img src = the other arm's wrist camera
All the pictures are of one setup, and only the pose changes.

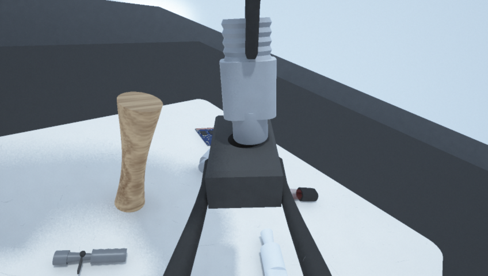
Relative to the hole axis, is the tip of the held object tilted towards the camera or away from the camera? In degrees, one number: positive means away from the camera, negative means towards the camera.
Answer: -6

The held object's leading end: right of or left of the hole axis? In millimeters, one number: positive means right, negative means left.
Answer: 3

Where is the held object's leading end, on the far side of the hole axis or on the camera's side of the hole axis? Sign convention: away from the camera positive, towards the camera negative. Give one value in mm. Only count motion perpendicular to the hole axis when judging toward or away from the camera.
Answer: -1

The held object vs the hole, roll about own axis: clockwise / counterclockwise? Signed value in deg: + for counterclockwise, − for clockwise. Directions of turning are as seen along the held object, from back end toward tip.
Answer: 0
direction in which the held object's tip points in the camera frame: [0.04, 0.91, 0.40]

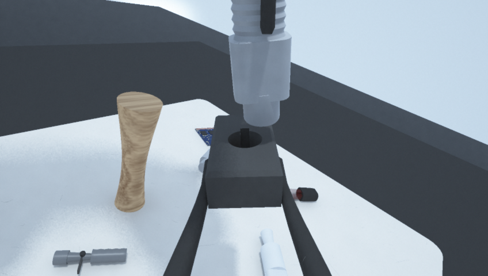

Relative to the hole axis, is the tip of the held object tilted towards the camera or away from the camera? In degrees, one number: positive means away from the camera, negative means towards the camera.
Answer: 5

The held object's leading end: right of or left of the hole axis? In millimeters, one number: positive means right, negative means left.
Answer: 7

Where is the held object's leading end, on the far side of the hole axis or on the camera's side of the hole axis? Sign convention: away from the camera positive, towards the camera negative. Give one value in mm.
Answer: 0

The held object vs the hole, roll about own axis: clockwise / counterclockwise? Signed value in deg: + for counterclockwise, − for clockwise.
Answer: 6
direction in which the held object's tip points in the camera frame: [0.06, 0.82, 0.57]
